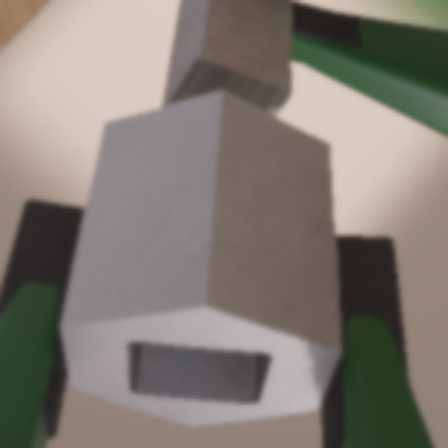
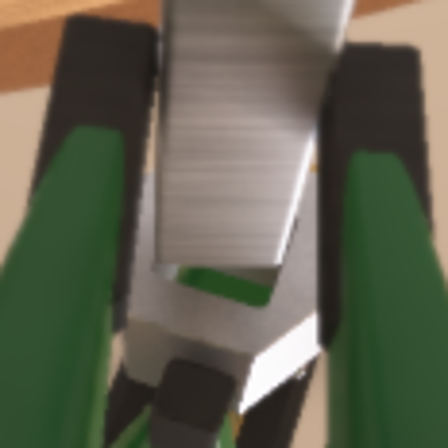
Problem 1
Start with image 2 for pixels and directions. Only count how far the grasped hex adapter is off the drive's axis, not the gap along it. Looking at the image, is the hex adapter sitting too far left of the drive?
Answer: No

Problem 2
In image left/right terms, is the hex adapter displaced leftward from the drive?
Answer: No
